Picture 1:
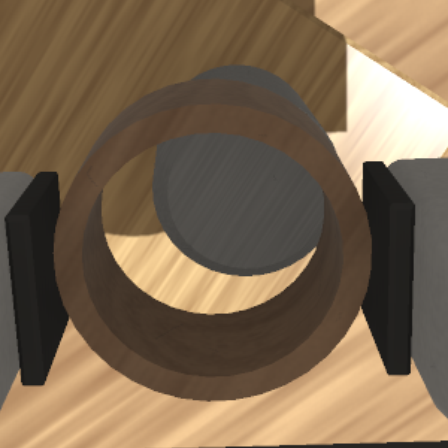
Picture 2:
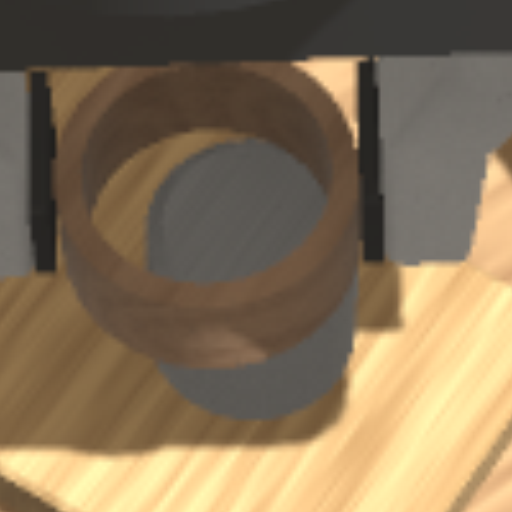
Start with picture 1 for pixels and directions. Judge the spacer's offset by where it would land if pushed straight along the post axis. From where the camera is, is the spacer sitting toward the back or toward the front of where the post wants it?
back
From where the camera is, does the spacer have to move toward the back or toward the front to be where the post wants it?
front
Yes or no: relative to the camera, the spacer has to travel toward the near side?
Yes
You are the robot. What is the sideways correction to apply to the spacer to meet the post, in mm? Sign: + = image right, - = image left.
+5.0 mm
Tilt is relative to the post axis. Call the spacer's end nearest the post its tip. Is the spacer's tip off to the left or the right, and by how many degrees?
The right, 2°
